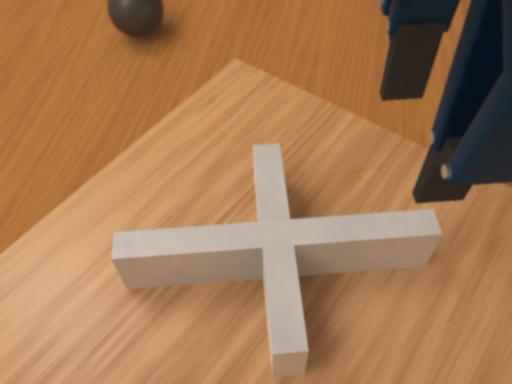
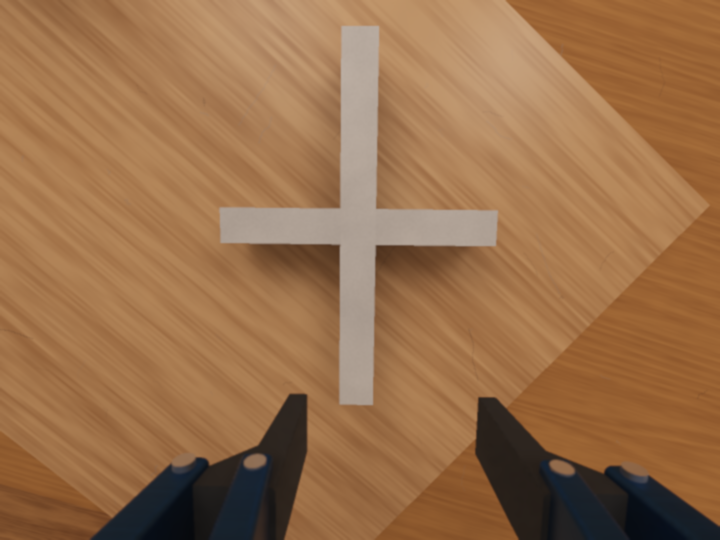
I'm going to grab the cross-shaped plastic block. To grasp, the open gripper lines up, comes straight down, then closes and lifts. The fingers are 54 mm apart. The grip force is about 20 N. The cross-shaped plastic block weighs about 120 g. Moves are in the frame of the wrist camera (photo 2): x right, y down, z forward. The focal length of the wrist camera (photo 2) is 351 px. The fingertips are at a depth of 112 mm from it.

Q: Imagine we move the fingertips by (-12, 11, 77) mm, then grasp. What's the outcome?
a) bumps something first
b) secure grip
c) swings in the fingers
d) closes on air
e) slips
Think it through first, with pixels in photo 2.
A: Open fingertips: (307, 381) and (407, 383)
Their height above the table: 5 mm
Way in: clear.
The fingers overlap it by 28 mm from their tips.
Width at the pads: 14 mm
Once gripped, the pads press on it head-on.
Weight: about 120 g
Center of mass: (358, 227), 79 mm horizontally from the middle of where it's gripped
The pads can hold that.
Answer: b
